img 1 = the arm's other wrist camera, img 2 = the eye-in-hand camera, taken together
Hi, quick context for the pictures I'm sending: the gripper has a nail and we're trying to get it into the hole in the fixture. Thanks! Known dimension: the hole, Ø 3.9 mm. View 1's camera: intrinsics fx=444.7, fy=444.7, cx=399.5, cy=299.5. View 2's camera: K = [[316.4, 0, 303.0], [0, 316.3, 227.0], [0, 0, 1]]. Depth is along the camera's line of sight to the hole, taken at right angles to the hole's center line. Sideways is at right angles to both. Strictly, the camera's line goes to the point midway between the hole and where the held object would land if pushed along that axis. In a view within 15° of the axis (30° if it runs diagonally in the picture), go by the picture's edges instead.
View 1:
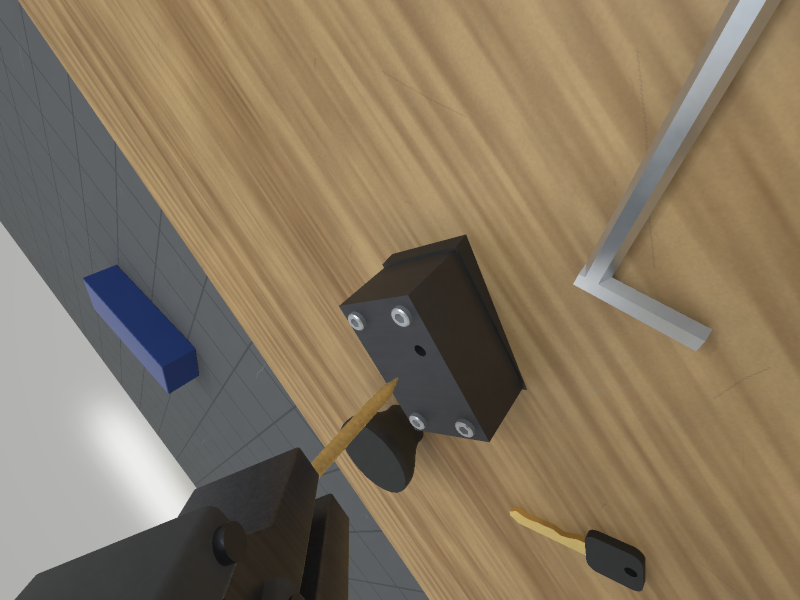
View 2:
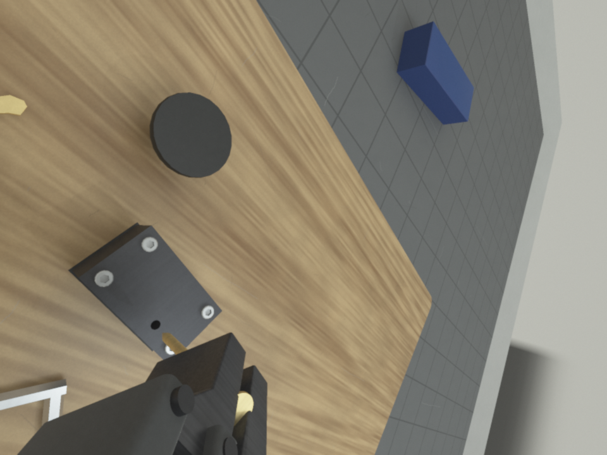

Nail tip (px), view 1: (397, 378)
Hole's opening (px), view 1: (420, 350)
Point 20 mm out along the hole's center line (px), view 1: (375, 400)
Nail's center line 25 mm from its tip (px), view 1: (333, 449)
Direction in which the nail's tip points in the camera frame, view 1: [0.57, -0.53, 0.63]
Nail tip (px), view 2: (162, 333)
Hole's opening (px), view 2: (155, 324)
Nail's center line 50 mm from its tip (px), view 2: (220, 391)
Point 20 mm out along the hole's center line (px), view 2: (172, 338)
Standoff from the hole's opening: 11 mm
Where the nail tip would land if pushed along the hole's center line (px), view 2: (154, 325)
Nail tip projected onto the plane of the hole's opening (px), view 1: (421, 351)

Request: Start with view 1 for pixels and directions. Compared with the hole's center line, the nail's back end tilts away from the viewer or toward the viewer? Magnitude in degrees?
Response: Toward, 2 deg
